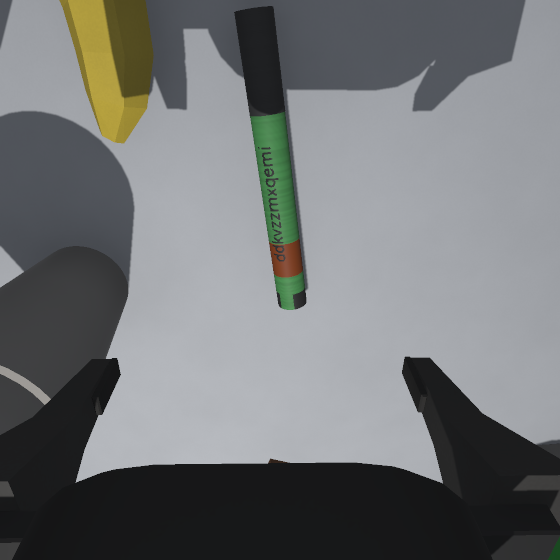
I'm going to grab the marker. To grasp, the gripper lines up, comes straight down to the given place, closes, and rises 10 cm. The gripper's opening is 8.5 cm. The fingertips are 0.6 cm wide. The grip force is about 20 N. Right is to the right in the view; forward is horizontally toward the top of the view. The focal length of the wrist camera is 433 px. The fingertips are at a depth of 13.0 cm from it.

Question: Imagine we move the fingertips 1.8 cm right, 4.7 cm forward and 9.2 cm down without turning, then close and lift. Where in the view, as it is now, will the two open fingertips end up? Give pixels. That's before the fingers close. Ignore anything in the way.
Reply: [207, 144] and [400, 145]

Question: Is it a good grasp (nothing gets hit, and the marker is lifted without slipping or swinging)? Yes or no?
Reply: No
